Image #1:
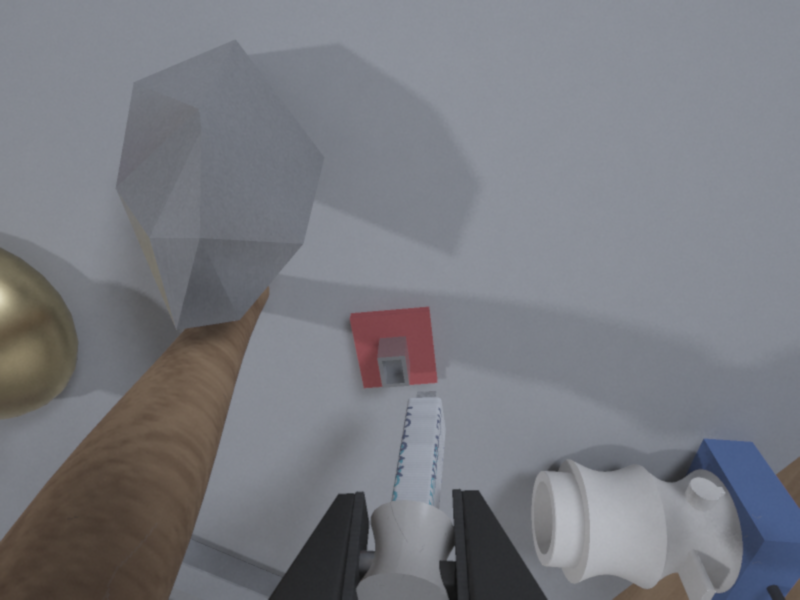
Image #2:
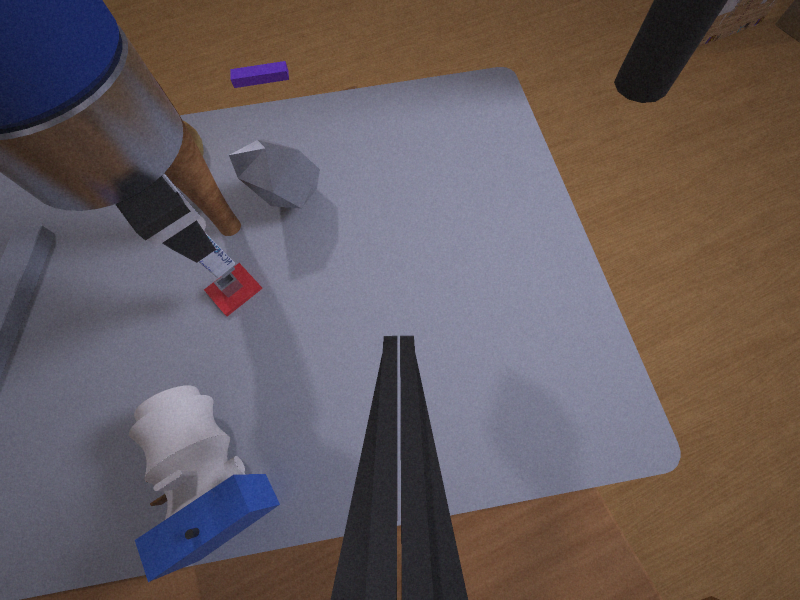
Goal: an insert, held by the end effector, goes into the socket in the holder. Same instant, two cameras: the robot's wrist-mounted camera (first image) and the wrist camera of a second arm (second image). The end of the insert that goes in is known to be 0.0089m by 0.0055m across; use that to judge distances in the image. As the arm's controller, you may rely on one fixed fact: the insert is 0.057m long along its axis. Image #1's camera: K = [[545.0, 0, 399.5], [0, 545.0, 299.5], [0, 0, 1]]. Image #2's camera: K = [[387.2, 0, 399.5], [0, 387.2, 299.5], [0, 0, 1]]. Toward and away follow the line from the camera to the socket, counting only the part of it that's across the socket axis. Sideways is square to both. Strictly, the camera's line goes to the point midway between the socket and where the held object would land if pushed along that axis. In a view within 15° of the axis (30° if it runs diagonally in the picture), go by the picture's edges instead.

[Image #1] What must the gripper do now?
Tilt the insert's tail end 5 degrees to the right and 3 degrees toward the viewer, pivoting on its tip. Shift the insert 11 mm to the left and 7 mm away from the viewer. Then push it straight in.

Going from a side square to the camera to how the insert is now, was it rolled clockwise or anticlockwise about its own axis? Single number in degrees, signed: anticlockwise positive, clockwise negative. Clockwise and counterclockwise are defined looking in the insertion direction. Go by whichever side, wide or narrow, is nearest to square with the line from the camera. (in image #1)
12

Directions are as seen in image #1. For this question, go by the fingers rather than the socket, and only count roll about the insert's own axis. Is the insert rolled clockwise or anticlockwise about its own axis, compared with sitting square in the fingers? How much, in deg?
4 degrees anticlockwise

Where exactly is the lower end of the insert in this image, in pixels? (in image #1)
(428, 402)

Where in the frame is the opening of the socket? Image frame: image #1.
(393, 372)

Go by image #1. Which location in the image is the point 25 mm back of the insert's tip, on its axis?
(419, 474)

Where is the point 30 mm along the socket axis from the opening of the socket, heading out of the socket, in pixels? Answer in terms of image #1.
(388, 439)

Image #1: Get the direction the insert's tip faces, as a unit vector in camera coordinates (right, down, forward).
[0.13, -0.56, 0.82]

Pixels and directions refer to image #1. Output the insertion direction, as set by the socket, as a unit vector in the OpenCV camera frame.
[0.04, -0.52, 0.85]

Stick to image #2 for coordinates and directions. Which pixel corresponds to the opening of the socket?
(225, 280)

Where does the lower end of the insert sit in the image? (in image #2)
(227, 271)

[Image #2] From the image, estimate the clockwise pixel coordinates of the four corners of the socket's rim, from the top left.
(216, 282), (228, 273), (233, 279), (221, 288)

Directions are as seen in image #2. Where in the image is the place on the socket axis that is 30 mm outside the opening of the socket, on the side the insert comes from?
(202, 258)

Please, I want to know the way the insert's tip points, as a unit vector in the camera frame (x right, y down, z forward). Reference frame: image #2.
[0.14, 0.44, 0.89]

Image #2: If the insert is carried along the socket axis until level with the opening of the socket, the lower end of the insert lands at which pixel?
(242, 286)

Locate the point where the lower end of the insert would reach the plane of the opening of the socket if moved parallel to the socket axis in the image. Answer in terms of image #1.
(428, 355)

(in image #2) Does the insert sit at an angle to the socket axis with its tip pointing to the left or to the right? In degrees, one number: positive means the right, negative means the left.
2

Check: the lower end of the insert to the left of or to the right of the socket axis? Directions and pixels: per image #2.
right

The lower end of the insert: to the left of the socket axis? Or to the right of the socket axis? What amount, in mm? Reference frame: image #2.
5 mm right

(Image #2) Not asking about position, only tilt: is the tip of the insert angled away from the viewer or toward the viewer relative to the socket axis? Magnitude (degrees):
6 degrees toward

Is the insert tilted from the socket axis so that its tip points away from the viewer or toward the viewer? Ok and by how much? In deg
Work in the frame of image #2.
6 degrees toward
